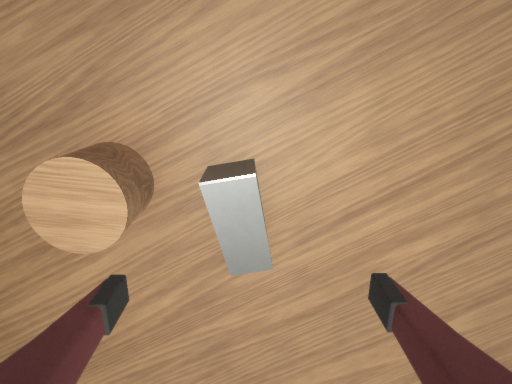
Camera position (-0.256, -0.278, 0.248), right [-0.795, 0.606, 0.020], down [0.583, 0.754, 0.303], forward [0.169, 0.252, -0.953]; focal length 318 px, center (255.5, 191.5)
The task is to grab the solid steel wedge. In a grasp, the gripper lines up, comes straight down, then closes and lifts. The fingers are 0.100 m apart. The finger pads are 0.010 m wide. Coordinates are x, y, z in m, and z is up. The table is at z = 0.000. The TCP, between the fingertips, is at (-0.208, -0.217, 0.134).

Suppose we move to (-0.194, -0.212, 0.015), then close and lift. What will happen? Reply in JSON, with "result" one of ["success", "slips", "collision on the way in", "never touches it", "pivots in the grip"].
{"result": "success"}

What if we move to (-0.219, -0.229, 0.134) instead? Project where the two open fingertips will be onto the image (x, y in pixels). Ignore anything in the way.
(127, 252) and (377, 251)

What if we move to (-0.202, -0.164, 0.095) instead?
(209, 315) and (382, 314)

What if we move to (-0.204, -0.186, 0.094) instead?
(187, 286) and (366, 285)

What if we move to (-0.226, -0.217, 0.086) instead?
(183, 218) and (366, 218)

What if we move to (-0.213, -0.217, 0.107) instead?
(155, 250) and (359, 249)
